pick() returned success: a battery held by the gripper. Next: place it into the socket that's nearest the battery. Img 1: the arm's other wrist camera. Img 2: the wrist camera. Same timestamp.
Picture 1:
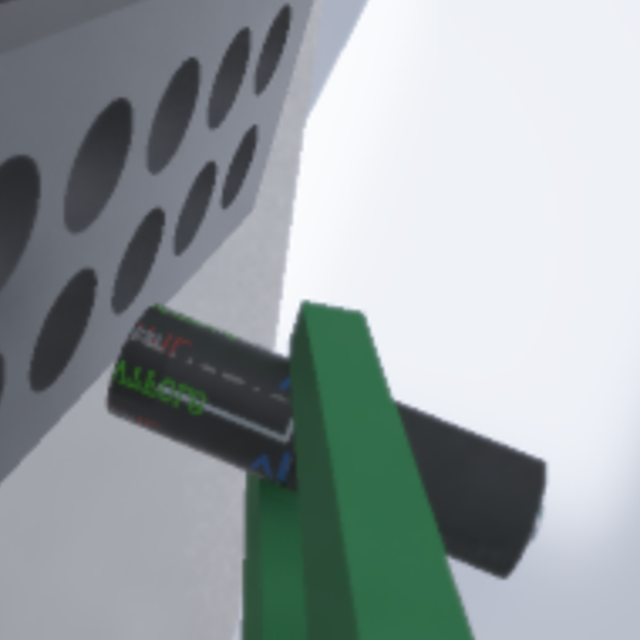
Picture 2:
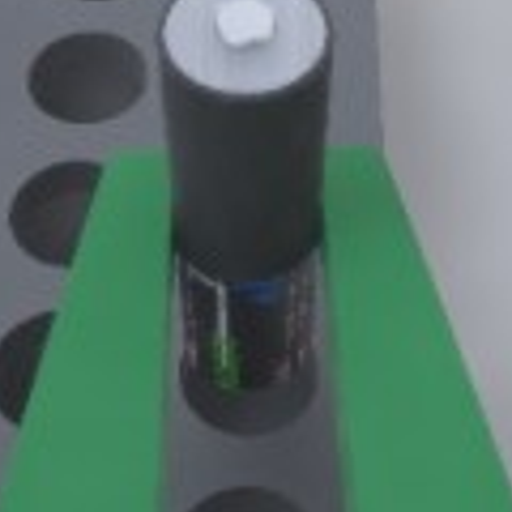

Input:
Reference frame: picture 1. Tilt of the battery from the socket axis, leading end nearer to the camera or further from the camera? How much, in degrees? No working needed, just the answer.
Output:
0°
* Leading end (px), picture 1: (132, 357)
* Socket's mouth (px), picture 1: (64, 329)
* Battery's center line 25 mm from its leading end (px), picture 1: (324, 436)
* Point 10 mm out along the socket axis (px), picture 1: (138, 360)
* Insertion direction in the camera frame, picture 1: [-0.92, -0.36, 0.13]
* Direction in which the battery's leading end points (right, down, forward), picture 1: [-0.92, -0.36, 0.13]
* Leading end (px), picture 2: (248, 334)
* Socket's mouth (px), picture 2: (248, 371)
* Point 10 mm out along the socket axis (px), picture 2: (248, 330)
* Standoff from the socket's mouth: 9.1 mm
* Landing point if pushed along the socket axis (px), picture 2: (248, 372)
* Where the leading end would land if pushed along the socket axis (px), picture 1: (64, 329)

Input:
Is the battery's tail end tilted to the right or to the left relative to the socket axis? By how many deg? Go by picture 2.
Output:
0°
